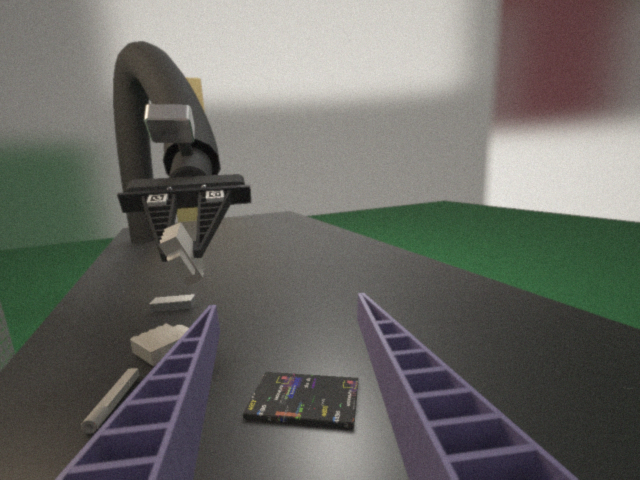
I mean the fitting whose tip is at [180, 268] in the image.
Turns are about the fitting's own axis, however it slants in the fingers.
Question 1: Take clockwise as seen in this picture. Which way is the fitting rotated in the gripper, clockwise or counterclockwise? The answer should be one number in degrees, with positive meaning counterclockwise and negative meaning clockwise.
20.9
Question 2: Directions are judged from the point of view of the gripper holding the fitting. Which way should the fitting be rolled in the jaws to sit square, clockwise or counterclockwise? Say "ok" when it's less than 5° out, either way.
Counterclockwise
